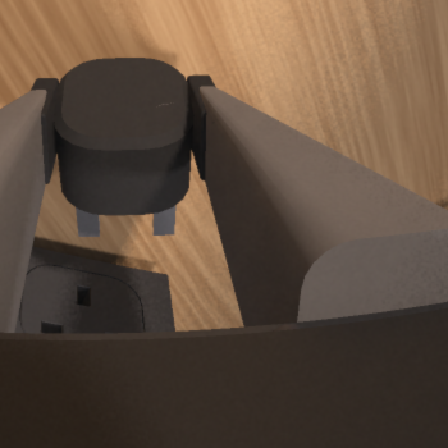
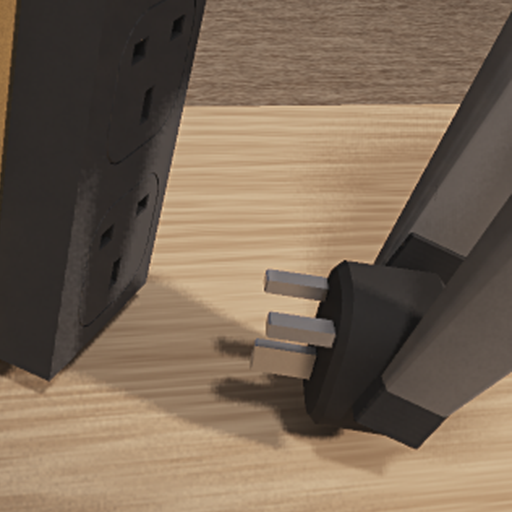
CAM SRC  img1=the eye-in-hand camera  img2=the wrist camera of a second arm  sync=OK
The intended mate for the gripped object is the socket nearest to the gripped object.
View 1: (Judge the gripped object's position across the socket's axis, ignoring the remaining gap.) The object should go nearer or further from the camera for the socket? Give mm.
Nearer, 7.4 mm.

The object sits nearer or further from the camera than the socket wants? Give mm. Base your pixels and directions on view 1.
Further, 7.4 mm.

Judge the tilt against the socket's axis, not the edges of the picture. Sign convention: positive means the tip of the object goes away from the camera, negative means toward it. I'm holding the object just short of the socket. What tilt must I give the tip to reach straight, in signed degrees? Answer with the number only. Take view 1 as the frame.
-10

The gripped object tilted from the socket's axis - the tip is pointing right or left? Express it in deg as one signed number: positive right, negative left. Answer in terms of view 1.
19

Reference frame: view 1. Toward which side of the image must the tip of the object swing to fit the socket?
Left
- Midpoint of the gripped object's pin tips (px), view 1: (125,210)
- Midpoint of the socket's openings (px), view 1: (83,312)
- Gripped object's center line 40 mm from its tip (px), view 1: (123,105)
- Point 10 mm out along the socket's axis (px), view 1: (92,295)
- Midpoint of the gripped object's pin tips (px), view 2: (258,331)
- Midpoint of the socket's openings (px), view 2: (119,250)
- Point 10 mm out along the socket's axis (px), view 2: (151,262)
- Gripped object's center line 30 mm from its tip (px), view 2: (372,349)
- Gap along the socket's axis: 43.5 mm
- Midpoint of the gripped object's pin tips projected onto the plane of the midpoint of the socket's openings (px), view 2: (115,274)
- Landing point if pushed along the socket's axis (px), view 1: (83,294)
